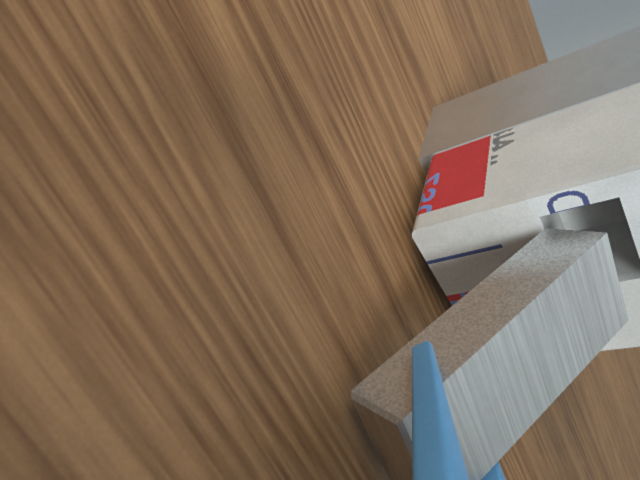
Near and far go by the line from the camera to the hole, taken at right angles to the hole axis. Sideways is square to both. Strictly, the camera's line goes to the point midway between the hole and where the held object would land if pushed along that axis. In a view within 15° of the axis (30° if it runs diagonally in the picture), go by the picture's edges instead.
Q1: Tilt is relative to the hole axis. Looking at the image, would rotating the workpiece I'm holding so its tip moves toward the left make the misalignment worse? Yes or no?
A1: No
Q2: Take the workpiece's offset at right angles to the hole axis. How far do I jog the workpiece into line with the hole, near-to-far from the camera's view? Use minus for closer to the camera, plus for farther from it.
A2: -3.1 mm
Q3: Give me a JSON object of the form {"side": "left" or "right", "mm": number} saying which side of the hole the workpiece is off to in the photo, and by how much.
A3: {"side": "left", "mm": 2.1}
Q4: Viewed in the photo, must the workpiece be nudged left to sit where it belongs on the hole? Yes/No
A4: No
